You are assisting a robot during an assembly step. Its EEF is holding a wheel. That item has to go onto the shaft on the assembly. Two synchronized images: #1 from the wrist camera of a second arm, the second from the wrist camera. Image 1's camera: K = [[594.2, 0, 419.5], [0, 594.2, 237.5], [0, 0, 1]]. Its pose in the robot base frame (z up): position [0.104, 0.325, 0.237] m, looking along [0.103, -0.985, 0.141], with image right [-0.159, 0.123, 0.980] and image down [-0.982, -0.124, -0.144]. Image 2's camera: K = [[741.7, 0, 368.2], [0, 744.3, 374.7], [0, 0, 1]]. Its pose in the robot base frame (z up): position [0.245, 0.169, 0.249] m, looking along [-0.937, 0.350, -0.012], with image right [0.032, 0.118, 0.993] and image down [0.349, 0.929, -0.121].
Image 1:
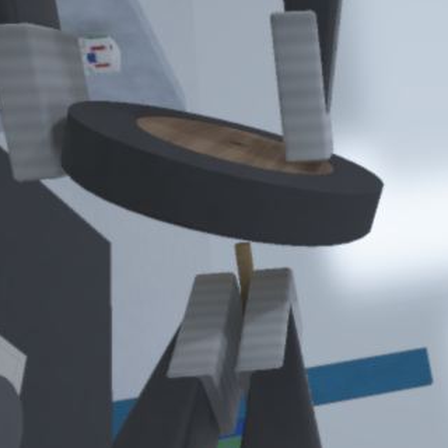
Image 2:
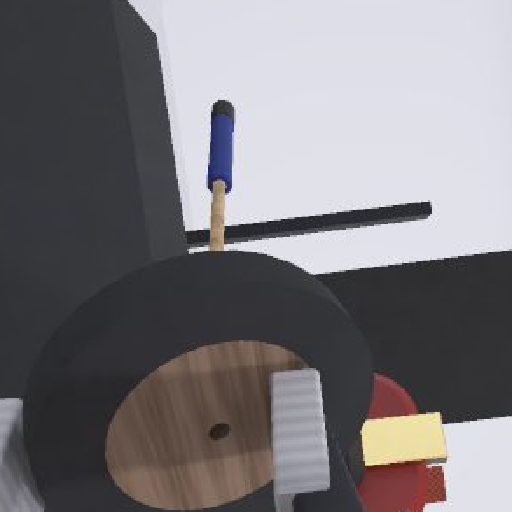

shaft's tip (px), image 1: (242, 244)
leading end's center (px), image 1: (229, 193)
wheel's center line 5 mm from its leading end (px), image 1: (235, 167)
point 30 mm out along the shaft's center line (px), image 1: (220, 83)
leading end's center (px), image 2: (201, 394)
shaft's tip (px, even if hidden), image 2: (210, 355)
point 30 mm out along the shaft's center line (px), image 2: (203, 486)
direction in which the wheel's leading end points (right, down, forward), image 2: [-0.45, -0.60, 0.66]
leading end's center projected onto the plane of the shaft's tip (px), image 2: (204, 355)
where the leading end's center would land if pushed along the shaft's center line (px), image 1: (236, 244)

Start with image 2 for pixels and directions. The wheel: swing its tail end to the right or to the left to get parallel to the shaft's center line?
left

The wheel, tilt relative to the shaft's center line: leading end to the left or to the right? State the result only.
left

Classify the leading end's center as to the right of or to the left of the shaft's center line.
left

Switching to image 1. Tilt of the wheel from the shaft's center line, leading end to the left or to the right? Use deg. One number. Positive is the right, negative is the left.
-19

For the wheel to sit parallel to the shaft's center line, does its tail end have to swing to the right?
no
